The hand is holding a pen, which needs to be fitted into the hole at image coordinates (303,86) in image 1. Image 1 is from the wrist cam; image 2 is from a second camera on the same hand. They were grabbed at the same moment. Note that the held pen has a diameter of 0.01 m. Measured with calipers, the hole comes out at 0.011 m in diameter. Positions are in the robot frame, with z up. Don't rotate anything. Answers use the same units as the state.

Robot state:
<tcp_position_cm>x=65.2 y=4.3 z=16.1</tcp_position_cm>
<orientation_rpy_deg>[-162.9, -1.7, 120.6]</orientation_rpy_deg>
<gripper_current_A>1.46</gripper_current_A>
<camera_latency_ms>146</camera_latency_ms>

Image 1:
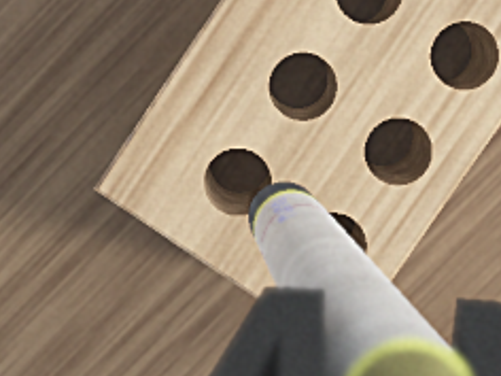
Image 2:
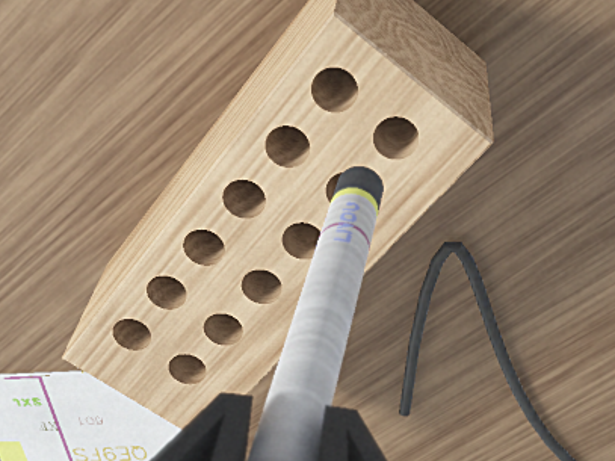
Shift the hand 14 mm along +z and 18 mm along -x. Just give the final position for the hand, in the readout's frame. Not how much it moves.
x=63.4 y=4.3 z=17.5
